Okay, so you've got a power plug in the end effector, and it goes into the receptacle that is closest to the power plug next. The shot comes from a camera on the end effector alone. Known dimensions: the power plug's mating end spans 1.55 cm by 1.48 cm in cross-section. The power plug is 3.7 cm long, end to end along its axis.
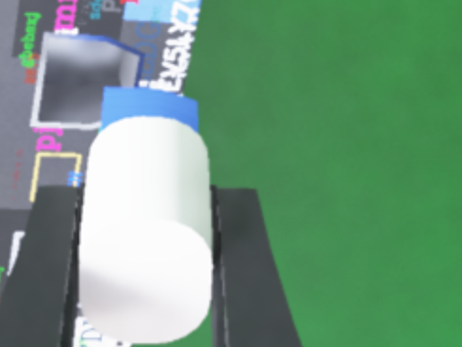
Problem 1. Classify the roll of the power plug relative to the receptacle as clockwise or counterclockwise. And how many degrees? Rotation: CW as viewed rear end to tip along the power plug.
8 degrees counterclockwise
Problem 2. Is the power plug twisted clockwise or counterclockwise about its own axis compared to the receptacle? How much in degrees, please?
8 degrees counterclockwise
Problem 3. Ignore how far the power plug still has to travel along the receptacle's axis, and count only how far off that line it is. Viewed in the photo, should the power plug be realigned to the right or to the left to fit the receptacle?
Left
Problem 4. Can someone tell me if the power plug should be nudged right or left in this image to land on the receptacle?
It should be nudged left.
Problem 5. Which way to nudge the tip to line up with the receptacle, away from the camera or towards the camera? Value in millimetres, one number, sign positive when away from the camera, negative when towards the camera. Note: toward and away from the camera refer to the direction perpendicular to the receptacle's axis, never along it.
-5.7
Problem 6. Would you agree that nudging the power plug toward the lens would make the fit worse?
No
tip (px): [150, 128]
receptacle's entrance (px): [88, 82]
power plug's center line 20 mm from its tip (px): [147, 204]
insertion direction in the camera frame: [-0.22, -0.40, 0.89]
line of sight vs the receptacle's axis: 31 degrees
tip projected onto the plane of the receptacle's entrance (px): [141, 98]
